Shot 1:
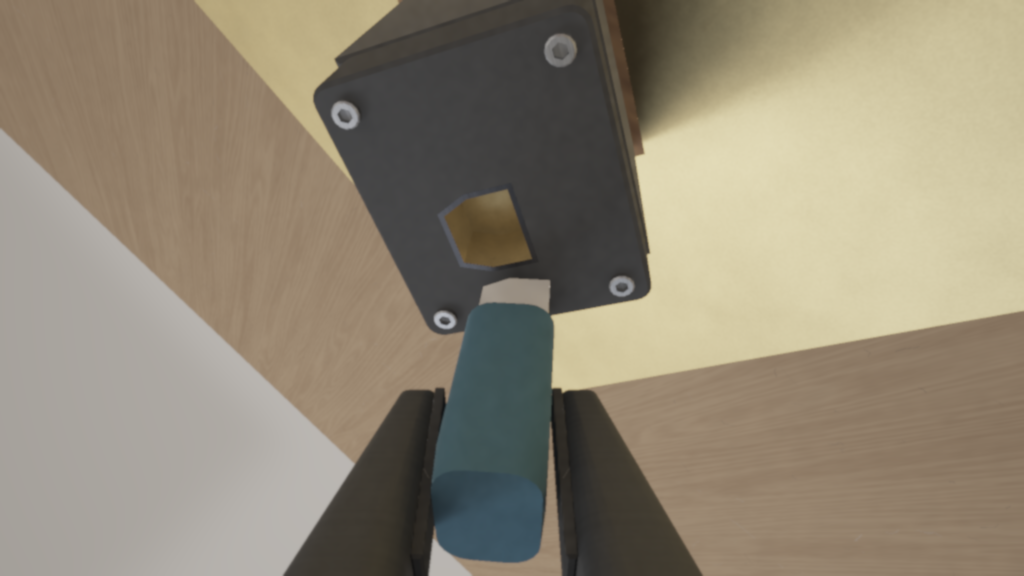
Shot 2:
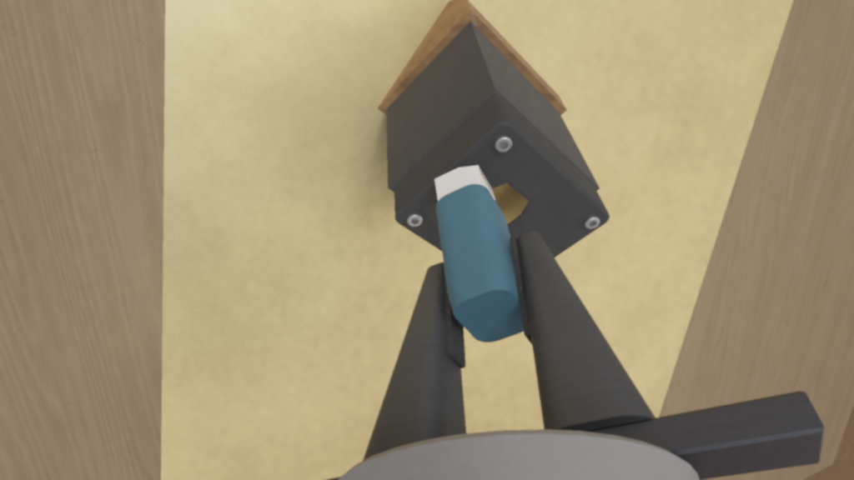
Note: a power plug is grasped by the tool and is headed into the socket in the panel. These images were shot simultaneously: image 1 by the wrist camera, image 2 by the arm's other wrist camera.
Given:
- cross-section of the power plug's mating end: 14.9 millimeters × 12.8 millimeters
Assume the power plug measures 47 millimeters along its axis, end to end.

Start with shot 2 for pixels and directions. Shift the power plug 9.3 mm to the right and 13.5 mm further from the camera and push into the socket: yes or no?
No. Swing the power plug's rear end 3° nearer to the camera, pivoting on its tip. Turn it 18° anticlockwise, as seen from its rear end. Then make that move, and slide it straight in.
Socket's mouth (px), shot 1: (486, 232)
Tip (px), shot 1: (516, 309)
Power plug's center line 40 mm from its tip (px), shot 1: (493, 475)
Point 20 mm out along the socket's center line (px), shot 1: (470, 297)
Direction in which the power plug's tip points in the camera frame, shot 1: [0.09, -0.56, 0.83]
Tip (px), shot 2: (465, 186)
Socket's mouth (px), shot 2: (501, 205)
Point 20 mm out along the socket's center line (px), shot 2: (514, 248)
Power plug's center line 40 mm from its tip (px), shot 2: (488, 293)
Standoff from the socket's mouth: 3.4 mm
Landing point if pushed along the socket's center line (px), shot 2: (464, 179)
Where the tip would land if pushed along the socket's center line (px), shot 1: (517, 299)
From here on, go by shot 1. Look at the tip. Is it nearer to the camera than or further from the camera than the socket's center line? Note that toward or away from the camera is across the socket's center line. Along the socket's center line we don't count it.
Further
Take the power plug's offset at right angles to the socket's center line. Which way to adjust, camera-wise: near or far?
Near.
